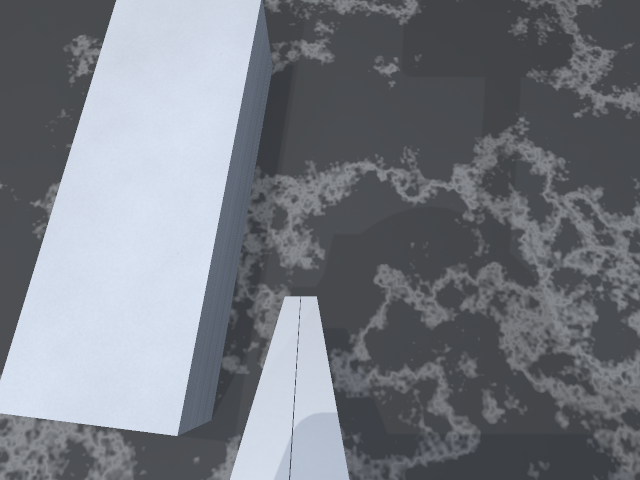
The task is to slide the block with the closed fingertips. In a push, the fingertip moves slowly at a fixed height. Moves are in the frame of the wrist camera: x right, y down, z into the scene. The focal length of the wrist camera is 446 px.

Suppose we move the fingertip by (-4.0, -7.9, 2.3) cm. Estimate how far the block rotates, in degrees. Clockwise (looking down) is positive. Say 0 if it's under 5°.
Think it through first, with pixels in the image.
The push goes from (301, 310) to (193, 84).
In the image, it goes mostly up.
The center of mass is at (166, 197). Projected to the push's height, it's at (151, 180).
The push's line passes right of the center of mass.
Pushing up, right of the center of mass, turns it counterclockwise.
Answer: -10

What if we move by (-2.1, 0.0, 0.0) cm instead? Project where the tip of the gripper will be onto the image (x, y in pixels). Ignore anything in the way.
(233, 310)

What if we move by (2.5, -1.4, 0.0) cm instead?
(379, 267)

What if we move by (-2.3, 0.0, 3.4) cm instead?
(246, 296)
